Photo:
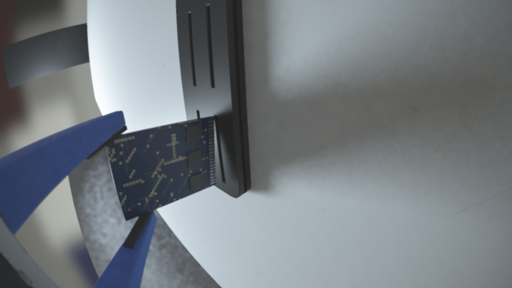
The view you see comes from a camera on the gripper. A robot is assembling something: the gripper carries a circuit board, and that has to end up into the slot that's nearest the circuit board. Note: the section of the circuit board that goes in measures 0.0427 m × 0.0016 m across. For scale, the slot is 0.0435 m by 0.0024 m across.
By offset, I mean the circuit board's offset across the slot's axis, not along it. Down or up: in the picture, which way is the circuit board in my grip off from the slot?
up
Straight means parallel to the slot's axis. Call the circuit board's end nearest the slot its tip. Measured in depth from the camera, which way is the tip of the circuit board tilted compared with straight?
Away from the camera
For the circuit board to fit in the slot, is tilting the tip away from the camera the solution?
No
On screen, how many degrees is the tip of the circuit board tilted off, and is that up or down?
6°, down
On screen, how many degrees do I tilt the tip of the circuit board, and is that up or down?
6°, up
